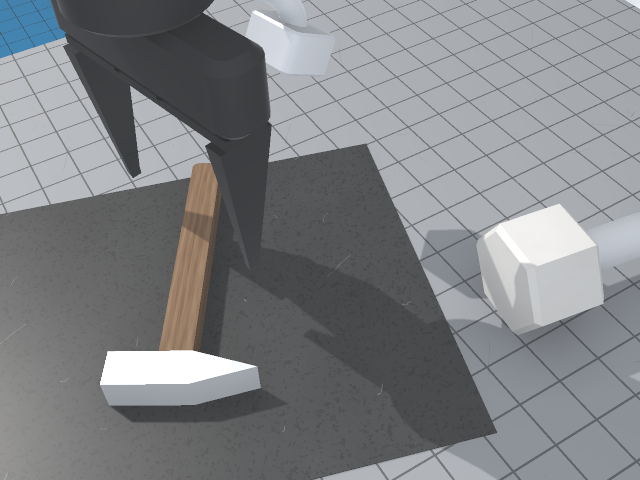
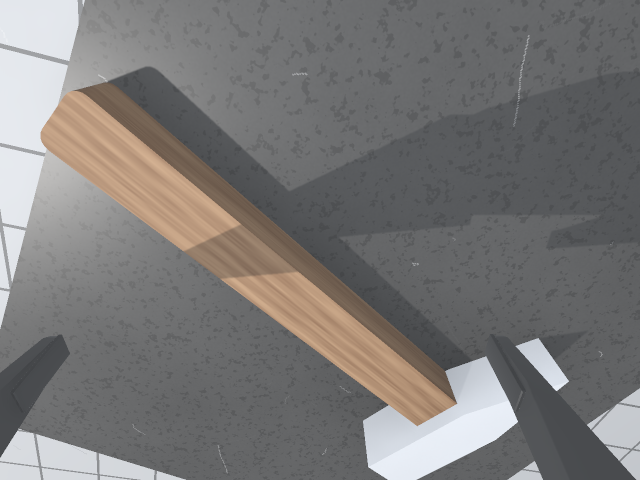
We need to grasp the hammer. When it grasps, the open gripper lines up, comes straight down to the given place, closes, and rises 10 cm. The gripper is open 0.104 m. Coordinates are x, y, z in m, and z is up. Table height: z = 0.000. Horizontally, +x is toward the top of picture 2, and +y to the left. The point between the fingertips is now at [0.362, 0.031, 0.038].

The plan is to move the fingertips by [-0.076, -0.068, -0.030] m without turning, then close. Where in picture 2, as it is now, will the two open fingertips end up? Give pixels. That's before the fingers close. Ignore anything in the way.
[332, 428] and [583, 427]

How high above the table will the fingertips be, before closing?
0.008 m

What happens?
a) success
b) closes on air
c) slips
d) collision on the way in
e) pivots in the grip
a
